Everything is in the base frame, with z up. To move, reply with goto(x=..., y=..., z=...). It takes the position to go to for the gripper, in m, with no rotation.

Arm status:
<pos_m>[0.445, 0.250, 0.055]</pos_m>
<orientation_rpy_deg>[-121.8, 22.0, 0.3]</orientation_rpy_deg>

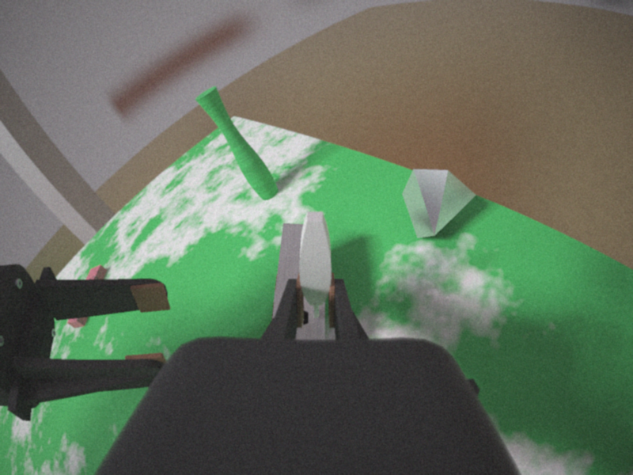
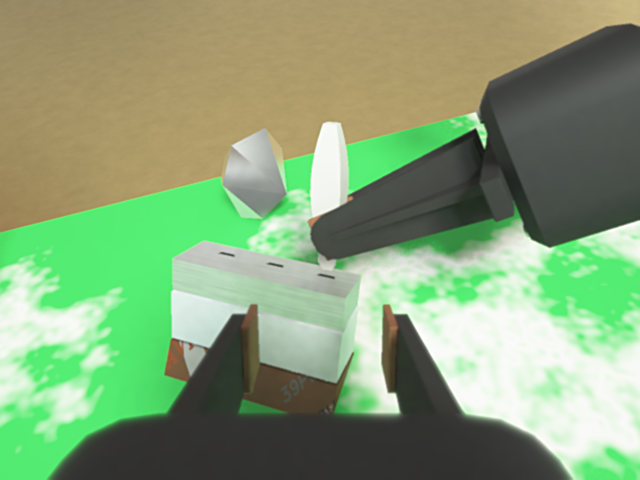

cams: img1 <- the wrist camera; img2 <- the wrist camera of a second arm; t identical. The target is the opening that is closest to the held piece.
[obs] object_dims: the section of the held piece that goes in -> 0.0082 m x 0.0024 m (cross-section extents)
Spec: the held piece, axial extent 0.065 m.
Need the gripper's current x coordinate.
0.445 m
